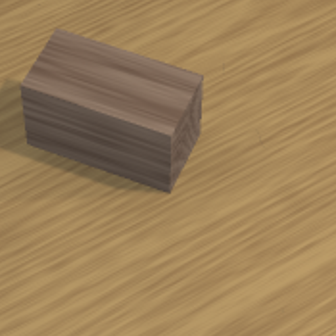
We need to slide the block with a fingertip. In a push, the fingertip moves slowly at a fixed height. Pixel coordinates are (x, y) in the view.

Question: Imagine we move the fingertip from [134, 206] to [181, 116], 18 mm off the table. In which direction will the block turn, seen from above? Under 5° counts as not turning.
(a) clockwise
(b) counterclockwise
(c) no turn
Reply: b

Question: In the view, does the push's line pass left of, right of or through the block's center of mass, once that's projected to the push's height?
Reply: Right of it

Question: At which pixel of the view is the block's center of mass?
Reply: [113, 110]
